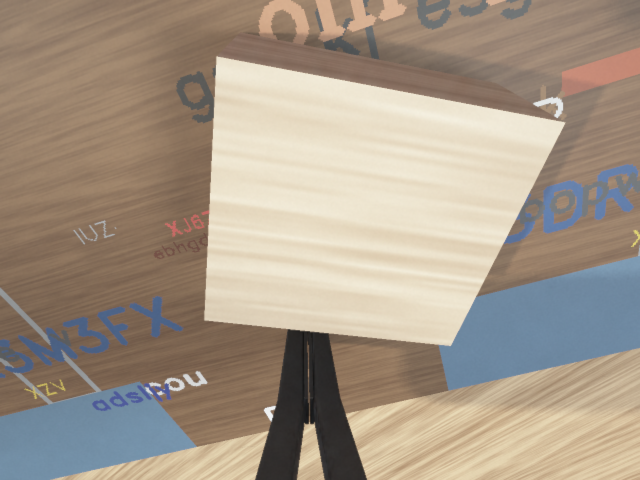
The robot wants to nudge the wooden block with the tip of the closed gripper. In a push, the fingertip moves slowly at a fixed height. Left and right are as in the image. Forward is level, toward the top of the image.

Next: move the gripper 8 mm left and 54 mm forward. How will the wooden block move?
It slides, and turns clockwise by about 30° (seen from above).

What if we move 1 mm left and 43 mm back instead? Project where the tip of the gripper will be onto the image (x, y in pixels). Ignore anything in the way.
(307, 422)

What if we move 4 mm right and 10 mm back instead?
(321, 360)
